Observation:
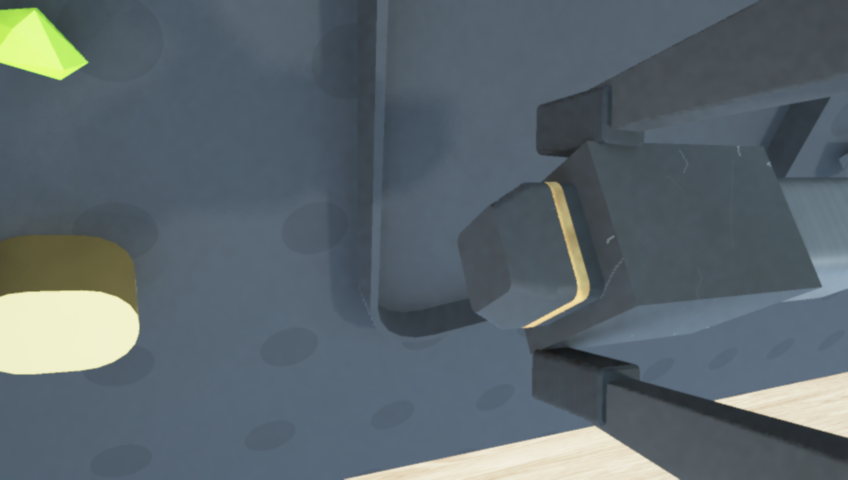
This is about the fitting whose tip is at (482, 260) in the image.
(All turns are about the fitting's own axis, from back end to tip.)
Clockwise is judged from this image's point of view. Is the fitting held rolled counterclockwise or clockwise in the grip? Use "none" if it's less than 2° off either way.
counterclockwise
